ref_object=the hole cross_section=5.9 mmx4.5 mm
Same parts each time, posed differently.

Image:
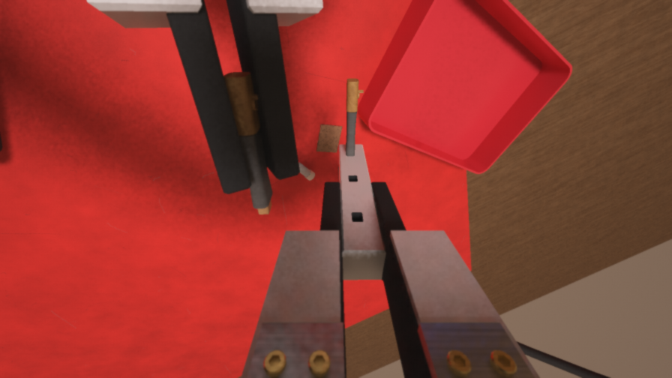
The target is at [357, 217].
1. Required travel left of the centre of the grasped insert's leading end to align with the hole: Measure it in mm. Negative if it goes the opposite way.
-34.6
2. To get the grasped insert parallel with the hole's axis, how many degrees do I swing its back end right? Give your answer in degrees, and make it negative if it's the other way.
0.0
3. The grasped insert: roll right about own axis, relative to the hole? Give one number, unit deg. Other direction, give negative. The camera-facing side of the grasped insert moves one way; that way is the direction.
+0.9
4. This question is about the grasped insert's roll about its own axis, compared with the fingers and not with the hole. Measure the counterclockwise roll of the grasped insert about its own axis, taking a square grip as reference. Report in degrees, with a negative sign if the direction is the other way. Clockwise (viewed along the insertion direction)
-28.3
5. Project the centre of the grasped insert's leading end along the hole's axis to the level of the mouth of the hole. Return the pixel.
[269, 227]
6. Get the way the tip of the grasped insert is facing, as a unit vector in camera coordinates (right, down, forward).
[0.00, 0.83, 0.56]

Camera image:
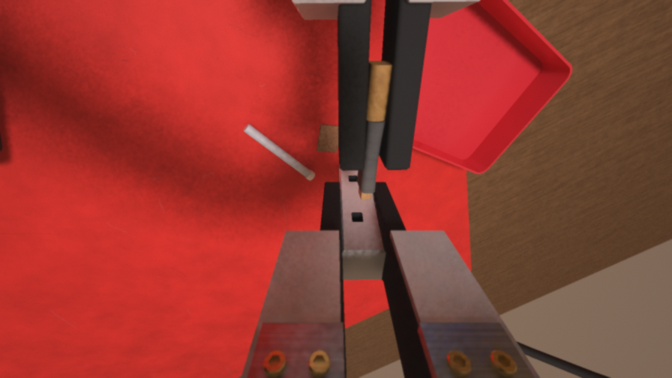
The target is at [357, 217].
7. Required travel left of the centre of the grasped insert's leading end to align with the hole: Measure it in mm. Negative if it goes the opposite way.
+2.1
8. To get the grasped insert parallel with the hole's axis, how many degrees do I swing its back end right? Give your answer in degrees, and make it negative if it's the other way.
-1.6
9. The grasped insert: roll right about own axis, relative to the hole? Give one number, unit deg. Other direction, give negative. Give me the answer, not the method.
+6.7
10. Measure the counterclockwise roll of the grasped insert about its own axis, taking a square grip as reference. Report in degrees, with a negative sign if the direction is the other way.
+6.3
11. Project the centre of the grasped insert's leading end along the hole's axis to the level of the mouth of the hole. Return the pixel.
[362, 217]
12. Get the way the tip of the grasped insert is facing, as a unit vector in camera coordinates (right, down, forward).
[-0.03, 0.83, 0.56]

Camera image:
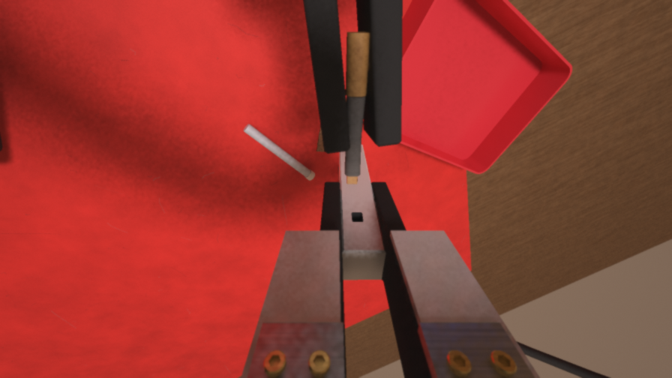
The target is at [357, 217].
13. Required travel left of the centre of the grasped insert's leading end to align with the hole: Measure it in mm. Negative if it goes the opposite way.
-2.9
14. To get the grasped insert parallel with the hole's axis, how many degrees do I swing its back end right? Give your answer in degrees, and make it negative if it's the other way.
0.0
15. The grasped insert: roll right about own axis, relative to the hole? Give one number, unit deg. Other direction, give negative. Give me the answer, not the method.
-2.0
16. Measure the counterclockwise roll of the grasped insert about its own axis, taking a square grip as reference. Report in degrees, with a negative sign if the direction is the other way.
-7.5
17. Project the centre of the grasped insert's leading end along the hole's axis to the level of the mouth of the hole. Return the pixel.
[350, 217]
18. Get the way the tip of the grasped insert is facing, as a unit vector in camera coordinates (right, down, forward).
[0.00, 0.83, 0.56]

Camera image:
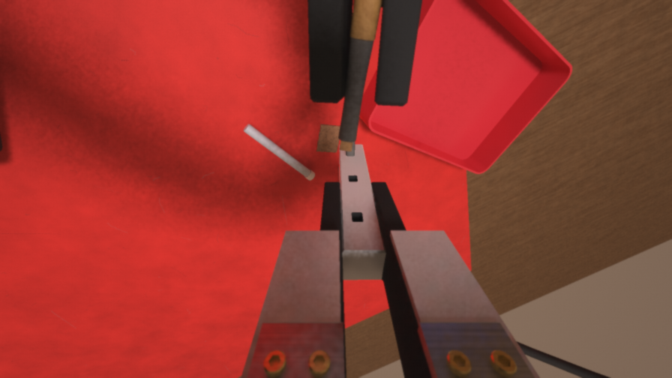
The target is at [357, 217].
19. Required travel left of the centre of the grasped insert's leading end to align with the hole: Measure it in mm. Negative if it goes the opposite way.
-5.2
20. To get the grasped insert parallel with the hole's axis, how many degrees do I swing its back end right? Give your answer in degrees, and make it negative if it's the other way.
-6.4
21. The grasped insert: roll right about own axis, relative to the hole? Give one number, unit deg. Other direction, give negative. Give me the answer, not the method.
-5.6
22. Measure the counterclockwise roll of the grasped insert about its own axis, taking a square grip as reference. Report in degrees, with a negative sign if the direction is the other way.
+3.2
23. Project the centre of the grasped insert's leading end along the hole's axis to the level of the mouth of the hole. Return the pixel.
[343, 222]
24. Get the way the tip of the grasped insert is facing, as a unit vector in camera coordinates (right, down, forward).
[-0.10, 0.76, 0.64]

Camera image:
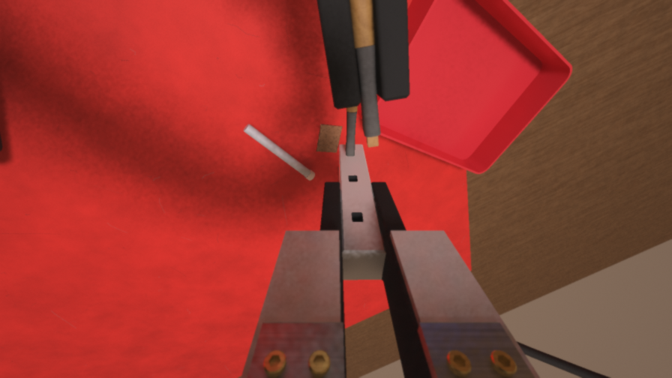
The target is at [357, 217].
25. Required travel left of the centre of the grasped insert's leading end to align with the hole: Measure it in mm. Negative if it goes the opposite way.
+3.5
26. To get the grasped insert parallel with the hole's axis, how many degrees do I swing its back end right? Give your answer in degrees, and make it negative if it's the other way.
+9.3
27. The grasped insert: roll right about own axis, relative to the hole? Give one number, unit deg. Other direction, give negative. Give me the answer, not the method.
0.0
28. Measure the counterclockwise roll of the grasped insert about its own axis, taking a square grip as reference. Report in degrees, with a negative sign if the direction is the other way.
0.0
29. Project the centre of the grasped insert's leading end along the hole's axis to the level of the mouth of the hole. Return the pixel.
[366, 209]
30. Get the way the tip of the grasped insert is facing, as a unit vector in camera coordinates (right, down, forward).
[0.16, 0.82, 0.55]
